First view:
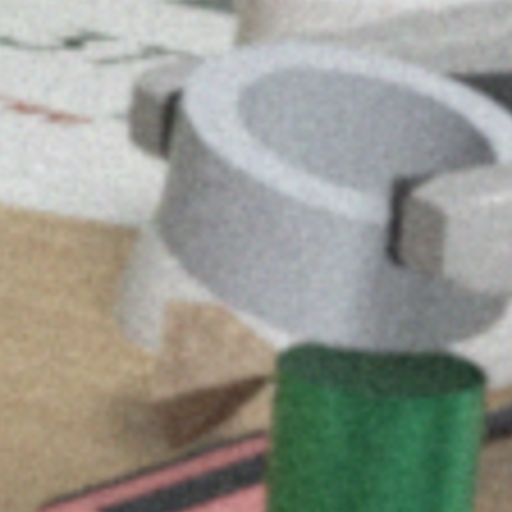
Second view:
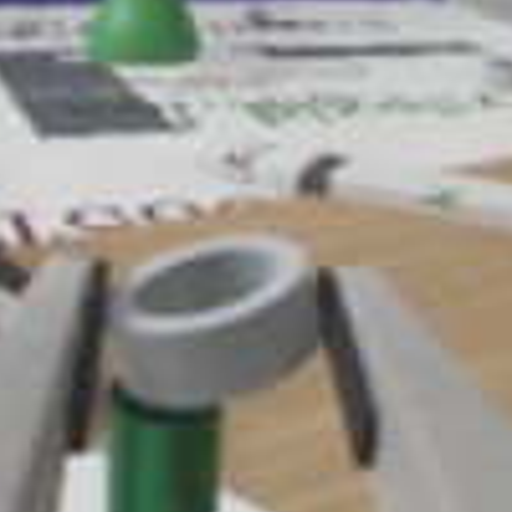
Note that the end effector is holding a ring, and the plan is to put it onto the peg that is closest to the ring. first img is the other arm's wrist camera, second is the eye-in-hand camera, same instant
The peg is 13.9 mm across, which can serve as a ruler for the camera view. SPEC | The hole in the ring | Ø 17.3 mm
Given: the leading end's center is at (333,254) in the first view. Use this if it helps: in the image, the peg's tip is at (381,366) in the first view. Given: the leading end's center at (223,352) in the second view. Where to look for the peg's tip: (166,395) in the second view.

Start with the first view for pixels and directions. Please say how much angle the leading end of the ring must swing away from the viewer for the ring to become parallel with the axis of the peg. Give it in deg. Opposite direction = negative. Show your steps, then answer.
If it were straight, the ring would be seen about 76° from end-on
It's seen about 62° from end-on
Its tail end leans 76 - 62 = 14° toward the viewer, so its leading end points away from the viewer
So: -14

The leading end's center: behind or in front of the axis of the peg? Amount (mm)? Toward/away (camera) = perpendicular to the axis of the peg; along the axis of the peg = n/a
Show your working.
The first view: leading end at (333,254), peg at (381,366)
The second view: leading end at (223,352), peg at (166,395)
Let g be the gap along the axis, d the offset away from the first view's camera, and s the offset to the right in the first view
s ≈ -3.7 mm
In the first view it looks 7.0 mm out along the axis: 0.96 g + 0.28 d = 7.0
In the second view it looks 6.5 mm across the axis (right is positive): 0.82 d - 0.58 s = 6.5
Solving: g = 5.7 mm, d = 5.3 mm
So: behind, 5.3 mm

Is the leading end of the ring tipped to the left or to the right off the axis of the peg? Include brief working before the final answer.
Leading end at (333,254)
10 mm back along its center line: (370,120)
If it were straight, that would be at (345,104)
The difference has a component of 26.3 px to the right
At about 15.62 px/mm, that's 26.3 / 15.62 = 1.7 mm
Its tail end leans asin(1.7 / 10) = 10° that way, so its leading end points to the left
So: left
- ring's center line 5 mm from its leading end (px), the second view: (212,314)
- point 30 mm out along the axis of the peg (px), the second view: (175,150)
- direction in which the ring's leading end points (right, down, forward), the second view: [0.26, 0.94, 0.23]
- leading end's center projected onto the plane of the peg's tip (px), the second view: (221,397)
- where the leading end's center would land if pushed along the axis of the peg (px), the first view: (326,338)
